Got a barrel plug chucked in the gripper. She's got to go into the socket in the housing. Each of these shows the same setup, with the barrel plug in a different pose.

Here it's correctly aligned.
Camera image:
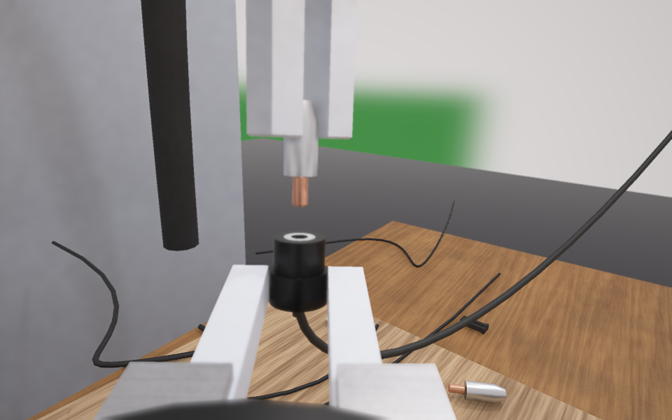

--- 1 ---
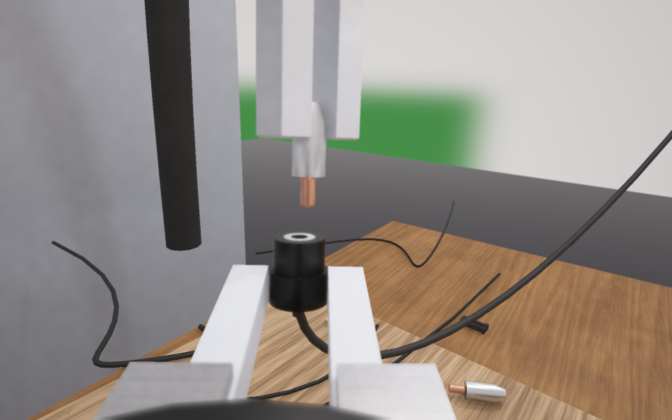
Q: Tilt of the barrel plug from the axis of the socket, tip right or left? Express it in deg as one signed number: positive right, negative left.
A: 0.0
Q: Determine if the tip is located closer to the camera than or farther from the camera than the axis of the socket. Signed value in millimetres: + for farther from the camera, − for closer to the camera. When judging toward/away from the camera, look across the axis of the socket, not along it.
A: +1.7
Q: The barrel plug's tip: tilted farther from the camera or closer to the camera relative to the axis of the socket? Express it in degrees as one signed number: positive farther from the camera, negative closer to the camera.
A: 0.0
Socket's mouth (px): [299, 236]
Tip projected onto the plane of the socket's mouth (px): [307, 235]

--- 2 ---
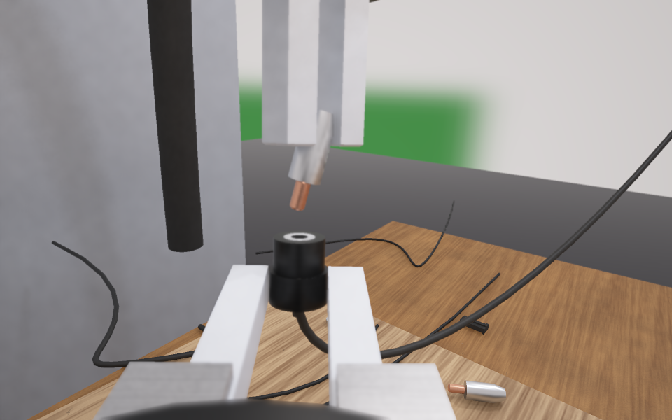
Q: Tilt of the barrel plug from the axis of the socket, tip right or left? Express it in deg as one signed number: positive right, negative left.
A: -13.8
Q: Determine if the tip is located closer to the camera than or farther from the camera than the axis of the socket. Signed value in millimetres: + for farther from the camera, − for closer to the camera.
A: +4.1
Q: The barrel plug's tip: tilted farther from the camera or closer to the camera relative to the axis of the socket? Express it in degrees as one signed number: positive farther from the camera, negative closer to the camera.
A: +1.7
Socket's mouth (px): [299, 236]
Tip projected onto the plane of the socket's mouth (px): [296, 234]

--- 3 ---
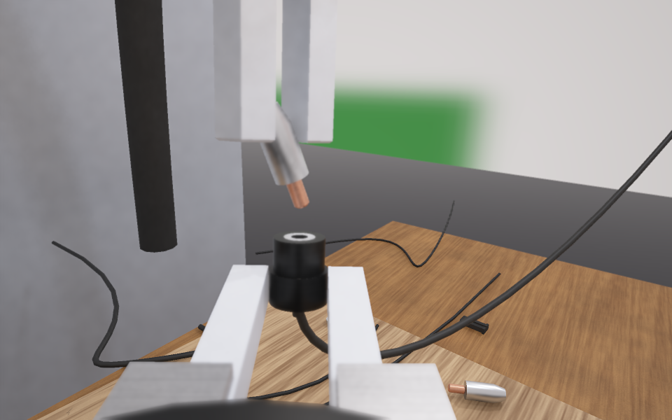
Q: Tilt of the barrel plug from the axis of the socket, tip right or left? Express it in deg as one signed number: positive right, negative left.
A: +19.6
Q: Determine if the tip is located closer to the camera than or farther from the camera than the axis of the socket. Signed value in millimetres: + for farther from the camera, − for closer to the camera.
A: -1.2
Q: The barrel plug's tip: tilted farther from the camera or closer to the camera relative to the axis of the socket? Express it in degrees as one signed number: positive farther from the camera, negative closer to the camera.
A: +12.7
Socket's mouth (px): [299, 236]
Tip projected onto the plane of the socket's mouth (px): [301, 237]

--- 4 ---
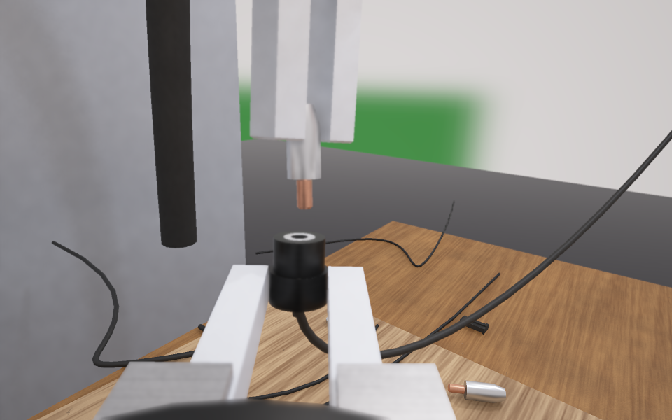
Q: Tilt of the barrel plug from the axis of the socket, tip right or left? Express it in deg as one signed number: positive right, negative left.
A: +2.2
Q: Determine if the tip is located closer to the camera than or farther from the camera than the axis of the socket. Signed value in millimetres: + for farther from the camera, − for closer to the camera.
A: +1.4
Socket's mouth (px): [299, 236]
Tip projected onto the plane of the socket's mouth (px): [304, 235]

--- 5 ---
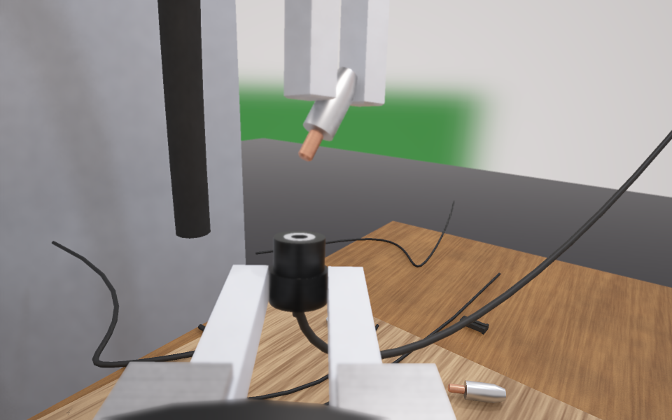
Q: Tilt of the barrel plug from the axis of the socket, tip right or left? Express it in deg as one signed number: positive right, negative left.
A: -25.8
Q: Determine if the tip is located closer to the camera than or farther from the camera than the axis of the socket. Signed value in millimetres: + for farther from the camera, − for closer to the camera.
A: +3.5
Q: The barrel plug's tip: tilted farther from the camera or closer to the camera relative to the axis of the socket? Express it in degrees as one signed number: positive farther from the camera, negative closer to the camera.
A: -17.6
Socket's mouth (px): [299, 236]
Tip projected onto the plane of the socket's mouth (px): [302, 234]

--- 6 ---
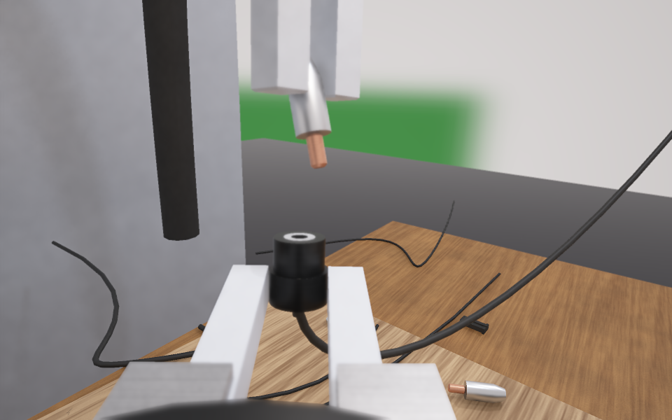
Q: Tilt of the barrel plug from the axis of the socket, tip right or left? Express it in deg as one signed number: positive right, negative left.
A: +10.9
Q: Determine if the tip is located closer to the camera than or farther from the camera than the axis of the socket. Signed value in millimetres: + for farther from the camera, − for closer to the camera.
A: -7.7
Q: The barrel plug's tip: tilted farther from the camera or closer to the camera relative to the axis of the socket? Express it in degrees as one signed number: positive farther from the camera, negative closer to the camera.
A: -12.4
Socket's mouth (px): [299, 236]
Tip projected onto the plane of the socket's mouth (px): [317, 242]

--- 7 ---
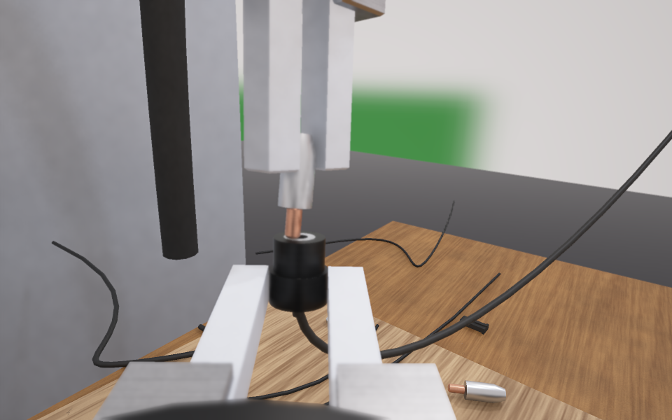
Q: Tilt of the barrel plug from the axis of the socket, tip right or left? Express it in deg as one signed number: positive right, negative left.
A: -3.9
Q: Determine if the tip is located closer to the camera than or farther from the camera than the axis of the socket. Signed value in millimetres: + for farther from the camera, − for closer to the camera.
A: -2.5
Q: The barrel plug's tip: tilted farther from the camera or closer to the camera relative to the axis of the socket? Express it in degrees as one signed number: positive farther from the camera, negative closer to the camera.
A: -3.7
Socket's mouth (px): [299, 236]
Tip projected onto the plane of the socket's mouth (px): [292, 238]
